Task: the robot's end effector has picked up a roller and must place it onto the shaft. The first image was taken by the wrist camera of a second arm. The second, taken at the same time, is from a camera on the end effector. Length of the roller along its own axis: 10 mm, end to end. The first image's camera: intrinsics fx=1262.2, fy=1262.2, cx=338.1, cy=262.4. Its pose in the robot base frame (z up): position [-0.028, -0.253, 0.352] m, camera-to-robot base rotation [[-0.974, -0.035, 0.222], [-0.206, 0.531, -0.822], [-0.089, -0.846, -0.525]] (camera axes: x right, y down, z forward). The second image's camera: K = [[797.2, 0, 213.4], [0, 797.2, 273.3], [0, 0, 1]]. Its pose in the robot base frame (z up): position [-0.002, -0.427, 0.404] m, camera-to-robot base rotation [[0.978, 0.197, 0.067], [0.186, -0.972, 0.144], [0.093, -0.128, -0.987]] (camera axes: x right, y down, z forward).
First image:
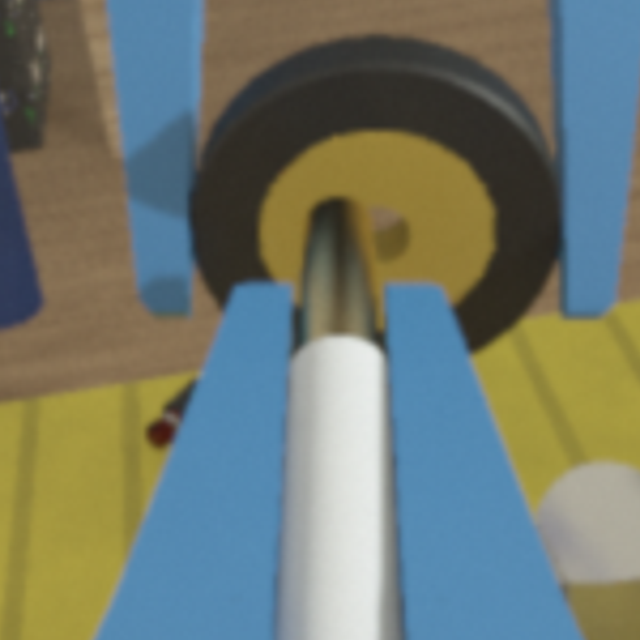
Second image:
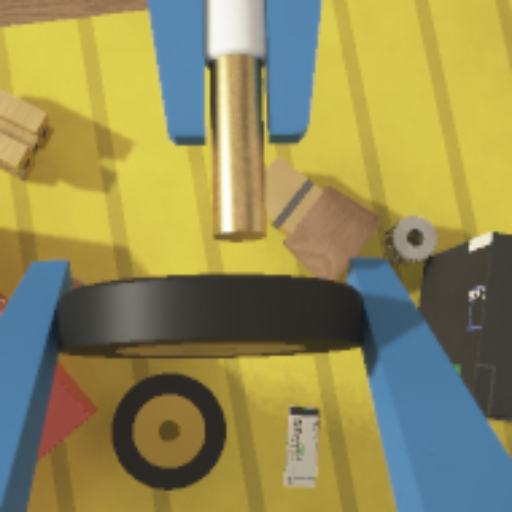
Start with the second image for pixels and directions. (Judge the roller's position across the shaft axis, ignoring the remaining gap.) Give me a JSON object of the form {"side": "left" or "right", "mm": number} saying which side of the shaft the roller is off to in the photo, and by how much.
{"side": "left", "mm": 5.8}
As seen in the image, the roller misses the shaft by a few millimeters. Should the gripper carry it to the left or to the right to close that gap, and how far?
To the right, 5.8 mm
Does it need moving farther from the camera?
No.
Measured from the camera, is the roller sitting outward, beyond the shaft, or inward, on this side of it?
Outward
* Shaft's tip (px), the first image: (338, 226)
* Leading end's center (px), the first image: (376, 236)
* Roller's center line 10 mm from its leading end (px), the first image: (375, 201)
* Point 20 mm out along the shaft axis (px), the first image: (338, 156)
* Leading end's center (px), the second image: (209, 296)
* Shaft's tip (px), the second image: (240, 236)
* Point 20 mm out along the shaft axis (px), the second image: (242, 348)
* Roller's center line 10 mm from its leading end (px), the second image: (210, 350)
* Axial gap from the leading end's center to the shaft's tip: 0.0097 m
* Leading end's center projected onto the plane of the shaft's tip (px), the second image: (208, 245)
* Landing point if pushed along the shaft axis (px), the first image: (378, 273)
